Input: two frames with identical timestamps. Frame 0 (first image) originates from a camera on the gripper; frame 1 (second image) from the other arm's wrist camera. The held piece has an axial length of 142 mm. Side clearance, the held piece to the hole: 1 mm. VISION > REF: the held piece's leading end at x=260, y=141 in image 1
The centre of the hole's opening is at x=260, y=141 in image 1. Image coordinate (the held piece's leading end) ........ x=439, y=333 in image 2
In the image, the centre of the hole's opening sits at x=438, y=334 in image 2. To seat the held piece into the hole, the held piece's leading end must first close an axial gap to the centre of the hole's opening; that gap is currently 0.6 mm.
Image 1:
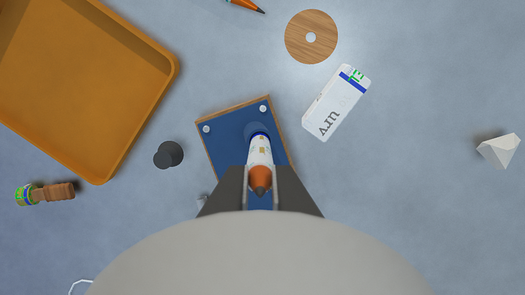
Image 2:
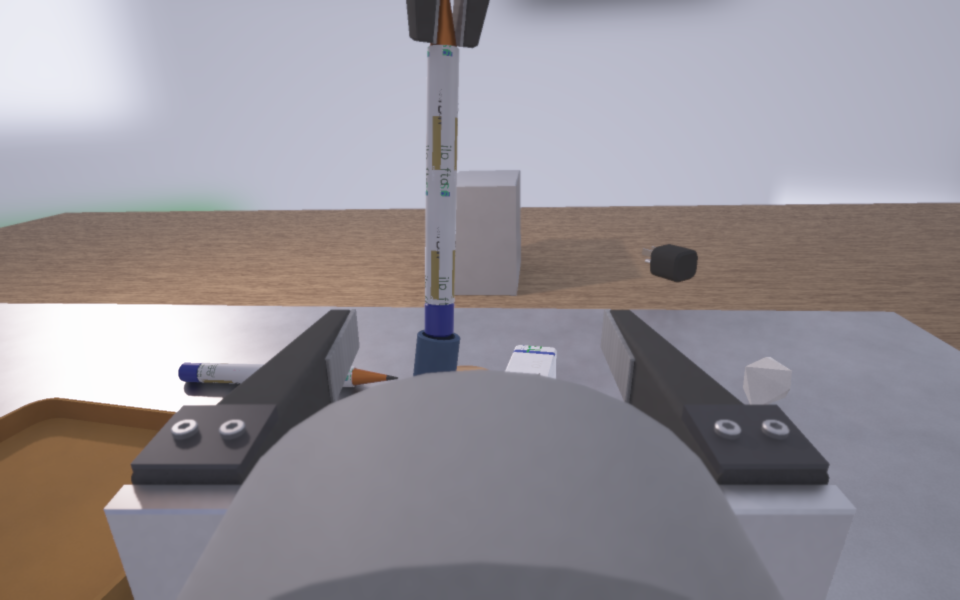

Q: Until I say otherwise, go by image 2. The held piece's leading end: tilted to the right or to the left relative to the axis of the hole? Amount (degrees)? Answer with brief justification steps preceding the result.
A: Leading end at x=439, y=333
50 mm back along its center line: x=440, y=216
If it were straight, that would be at x=451, y=217
The difference has a component of 11.1 px to the left
At about 2.44 px/mm, that's 11.1 / 2.44 = 4.5 mm
Its rear end leans asin(4.5 / 50) = 5° that way, so its leading end points to the right
Answer: Right, 5 degrees
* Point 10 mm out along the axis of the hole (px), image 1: x=261, y=144
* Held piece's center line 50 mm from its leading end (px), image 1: x=260, y=153
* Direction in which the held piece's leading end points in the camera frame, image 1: [0.00, -0.15, 0.99]
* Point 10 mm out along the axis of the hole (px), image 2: x=441, y=312
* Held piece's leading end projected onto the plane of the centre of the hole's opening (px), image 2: x=438, y=334
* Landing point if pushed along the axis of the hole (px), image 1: x=260, y=141
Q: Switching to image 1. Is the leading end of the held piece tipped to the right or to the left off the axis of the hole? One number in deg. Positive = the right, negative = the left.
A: 5
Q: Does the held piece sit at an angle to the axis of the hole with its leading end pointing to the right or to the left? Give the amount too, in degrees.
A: Right, 5 degrees
